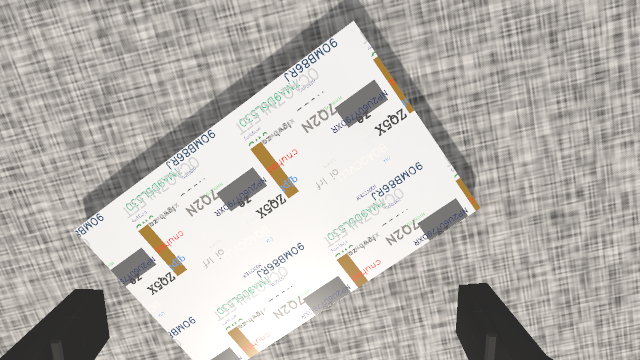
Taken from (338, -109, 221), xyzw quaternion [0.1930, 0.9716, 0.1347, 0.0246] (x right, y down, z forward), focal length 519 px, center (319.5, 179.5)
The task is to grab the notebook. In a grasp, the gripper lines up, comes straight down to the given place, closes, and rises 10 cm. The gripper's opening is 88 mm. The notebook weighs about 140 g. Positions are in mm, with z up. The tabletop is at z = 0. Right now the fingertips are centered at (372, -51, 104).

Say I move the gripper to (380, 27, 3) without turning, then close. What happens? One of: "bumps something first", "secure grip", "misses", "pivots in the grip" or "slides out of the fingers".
bumps something first

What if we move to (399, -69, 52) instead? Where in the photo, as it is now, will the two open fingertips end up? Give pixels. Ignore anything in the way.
(74, 218) and (328, 214)
